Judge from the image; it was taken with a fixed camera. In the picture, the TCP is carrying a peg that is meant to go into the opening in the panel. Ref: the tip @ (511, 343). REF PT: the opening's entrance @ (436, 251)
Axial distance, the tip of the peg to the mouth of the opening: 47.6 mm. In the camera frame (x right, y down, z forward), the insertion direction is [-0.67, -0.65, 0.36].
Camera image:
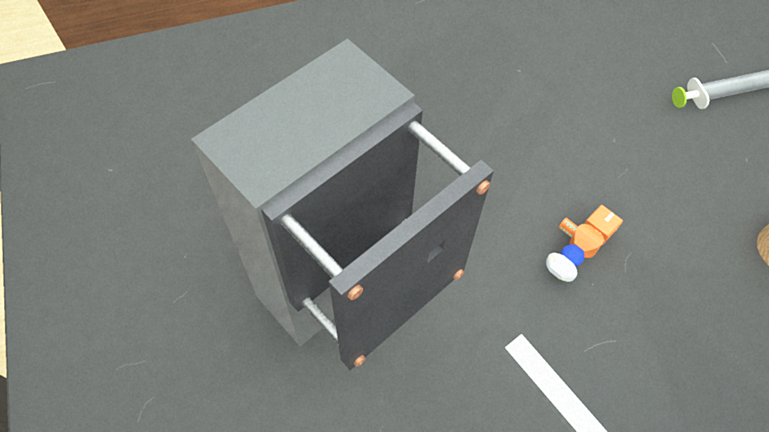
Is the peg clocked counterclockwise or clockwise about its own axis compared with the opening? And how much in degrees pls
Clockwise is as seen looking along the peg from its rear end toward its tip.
counterclockwise, 7°
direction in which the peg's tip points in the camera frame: [-0.61, -0.72, 0.34]
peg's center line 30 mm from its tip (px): (566, 406)
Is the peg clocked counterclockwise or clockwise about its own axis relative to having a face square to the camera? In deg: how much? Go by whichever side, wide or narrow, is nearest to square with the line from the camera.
clockwise, 14°
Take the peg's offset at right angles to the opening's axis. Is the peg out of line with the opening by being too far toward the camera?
Yes
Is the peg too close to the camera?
Yes.
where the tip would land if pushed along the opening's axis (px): (426, 259)
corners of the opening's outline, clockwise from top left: (429, 253), (445, 239), (443, 249), (427, 263)
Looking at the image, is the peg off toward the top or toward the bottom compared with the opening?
It's off toward the bottom of the image.
